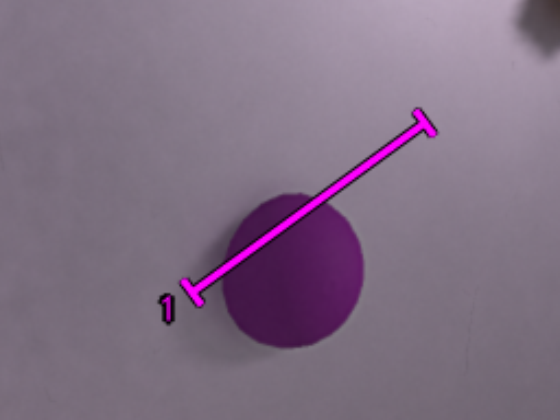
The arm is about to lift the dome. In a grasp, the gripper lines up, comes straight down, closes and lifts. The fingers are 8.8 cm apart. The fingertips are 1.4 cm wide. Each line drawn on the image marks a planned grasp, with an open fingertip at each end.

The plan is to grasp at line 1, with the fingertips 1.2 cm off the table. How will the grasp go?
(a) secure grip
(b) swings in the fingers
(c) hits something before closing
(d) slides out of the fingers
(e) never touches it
d
